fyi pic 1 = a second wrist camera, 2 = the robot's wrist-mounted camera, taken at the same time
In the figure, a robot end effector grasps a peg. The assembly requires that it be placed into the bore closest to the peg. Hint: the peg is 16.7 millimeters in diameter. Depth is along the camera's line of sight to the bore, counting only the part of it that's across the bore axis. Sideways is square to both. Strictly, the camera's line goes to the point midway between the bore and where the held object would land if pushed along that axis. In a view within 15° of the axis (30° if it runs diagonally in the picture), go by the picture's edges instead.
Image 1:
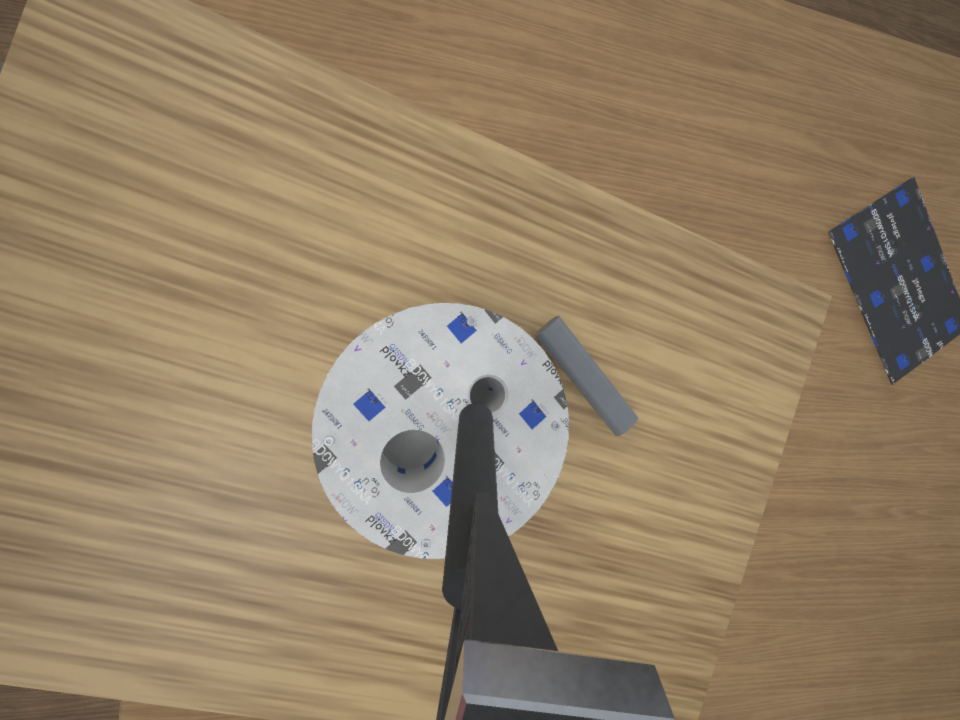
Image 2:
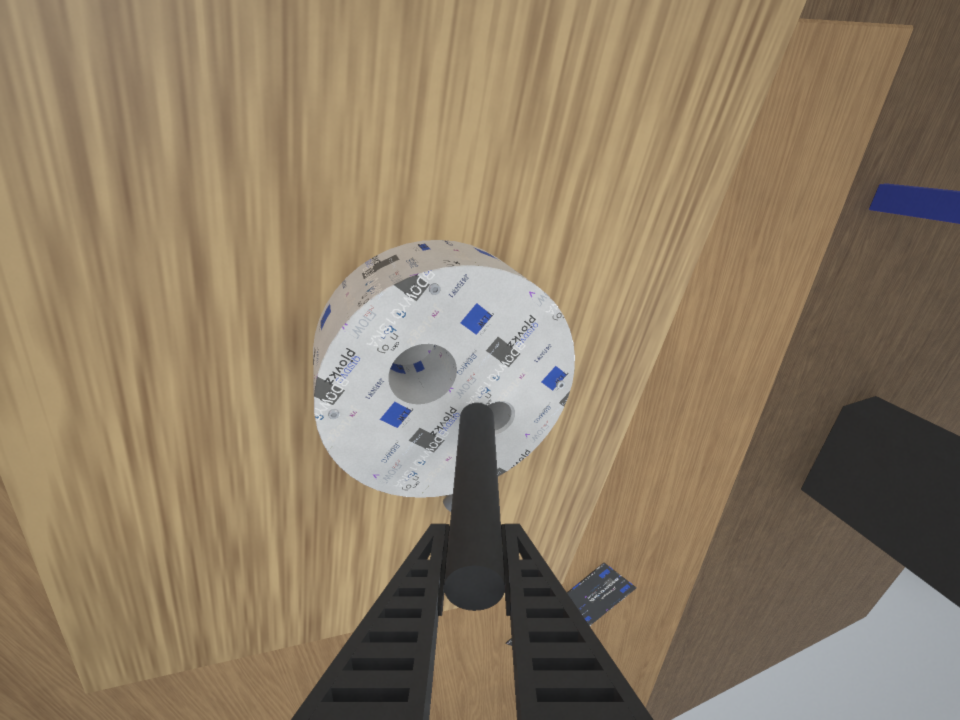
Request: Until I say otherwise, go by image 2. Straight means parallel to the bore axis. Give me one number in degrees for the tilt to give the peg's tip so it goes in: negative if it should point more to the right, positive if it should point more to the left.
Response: +13.8°
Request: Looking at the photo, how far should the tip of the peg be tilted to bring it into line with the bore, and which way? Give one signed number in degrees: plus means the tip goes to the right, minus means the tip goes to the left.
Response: -13.8°
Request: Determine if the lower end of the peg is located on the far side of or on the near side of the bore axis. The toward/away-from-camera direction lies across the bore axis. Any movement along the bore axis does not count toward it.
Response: near side
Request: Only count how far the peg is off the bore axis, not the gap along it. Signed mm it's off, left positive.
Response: 8.1 mm
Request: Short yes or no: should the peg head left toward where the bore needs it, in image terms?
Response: No
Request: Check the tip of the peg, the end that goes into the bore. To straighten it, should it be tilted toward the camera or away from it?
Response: Toward the camera
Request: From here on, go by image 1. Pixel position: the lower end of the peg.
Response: (475, 418)
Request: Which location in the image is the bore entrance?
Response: (488, 395)
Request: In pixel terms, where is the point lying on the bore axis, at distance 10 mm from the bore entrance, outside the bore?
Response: (492, 398)
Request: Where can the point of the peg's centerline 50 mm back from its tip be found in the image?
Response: (474, 483)
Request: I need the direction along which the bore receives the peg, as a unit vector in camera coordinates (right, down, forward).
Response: [-0.20, -0.05, 0.98]
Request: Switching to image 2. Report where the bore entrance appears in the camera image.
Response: (496, 418)
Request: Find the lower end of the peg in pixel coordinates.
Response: (476, 417)
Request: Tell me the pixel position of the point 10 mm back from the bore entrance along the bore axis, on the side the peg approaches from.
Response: (503, 430)
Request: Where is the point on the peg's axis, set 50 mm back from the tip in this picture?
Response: (476, 482)
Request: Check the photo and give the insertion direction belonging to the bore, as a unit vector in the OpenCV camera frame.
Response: [-0.34, -0.46, 0.82]
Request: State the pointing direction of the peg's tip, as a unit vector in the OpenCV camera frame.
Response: [0.00, -0.36, 0.93]
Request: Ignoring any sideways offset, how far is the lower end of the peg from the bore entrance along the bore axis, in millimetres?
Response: 3.2 mm
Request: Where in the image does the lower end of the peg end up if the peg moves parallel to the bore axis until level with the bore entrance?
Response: (474, 414)
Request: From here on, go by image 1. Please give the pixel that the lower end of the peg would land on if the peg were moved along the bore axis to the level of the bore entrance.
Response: (474, 417)
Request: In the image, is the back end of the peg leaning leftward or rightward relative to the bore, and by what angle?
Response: Leftward, 11.1°
